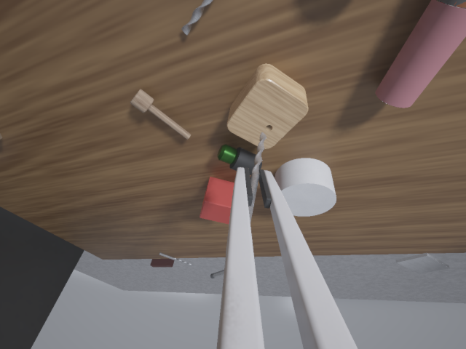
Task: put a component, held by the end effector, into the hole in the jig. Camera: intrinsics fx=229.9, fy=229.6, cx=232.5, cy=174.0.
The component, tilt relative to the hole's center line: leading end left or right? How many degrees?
Right, 5.3°

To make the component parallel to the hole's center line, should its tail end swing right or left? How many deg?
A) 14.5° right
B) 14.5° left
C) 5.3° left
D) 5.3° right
D

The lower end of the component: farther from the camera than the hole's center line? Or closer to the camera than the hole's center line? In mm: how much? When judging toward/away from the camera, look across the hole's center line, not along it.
Closer, 0.8 mm

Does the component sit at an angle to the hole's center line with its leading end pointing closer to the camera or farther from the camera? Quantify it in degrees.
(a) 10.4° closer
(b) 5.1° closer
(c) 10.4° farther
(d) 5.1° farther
d

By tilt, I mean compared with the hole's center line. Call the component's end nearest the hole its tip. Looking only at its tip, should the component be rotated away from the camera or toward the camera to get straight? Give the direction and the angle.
Toward the camera, 5.1°
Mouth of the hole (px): [269, 127]
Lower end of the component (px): [263, 134]
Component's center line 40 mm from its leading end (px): [254, 178]
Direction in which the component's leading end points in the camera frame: [0.21, -0.69, 0.69]
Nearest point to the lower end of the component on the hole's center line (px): [268, 135]
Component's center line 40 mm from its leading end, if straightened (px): [261, 183]
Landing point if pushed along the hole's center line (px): [264, 126]
